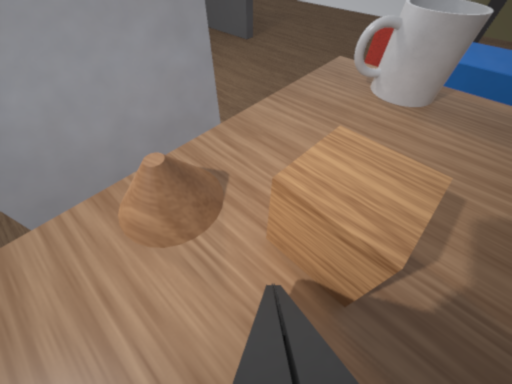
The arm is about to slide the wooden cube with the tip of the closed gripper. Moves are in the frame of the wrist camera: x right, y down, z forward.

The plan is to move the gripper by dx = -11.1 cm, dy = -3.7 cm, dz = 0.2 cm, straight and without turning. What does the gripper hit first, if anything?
Nothing

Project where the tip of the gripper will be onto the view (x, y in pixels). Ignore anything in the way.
(57, 225)
